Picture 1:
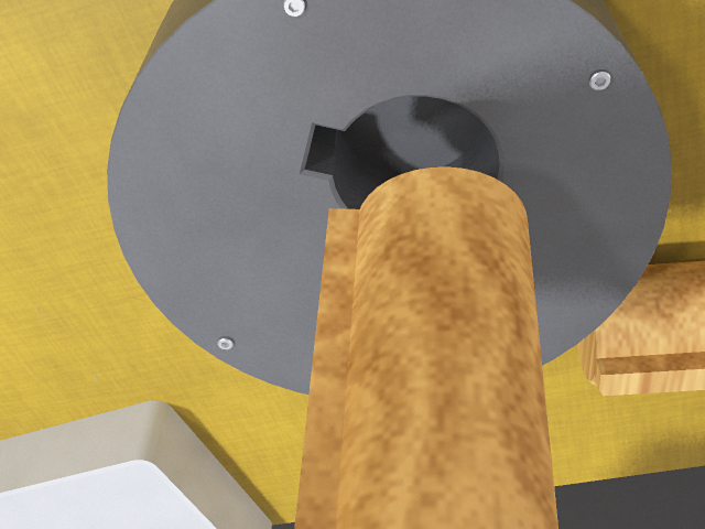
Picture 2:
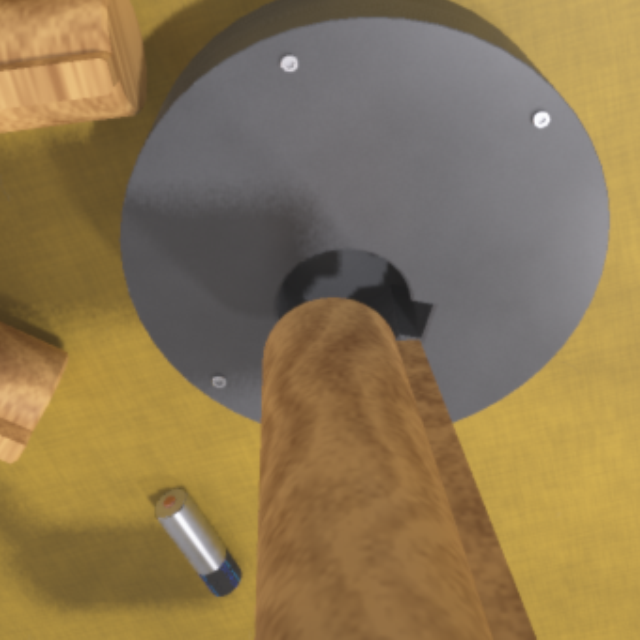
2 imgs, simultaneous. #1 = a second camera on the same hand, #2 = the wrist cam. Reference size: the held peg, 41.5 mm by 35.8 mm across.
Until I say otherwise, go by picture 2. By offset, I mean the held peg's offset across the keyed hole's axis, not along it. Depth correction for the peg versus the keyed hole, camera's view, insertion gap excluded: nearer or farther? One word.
nearer
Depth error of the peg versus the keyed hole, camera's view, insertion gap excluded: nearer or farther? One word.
farther
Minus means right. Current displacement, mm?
4.6 mm
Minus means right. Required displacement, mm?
-4.6 mm
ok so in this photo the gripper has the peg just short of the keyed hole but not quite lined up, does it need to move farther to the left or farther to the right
farther to the right
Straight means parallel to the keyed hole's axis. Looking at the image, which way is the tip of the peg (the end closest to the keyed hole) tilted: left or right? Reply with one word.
left
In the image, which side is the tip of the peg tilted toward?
Left
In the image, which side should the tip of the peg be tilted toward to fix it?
Right
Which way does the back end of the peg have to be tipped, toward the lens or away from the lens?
Away from the lens
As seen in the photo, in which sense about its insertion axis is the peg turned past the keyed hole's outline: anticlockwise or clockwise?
anticlockwise
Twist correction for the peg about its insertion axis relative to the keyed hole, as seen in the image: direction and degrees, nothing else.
clockwise 14°
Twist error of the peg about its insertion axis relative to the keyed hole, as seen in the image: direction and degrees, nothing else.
counterclockwise 14°
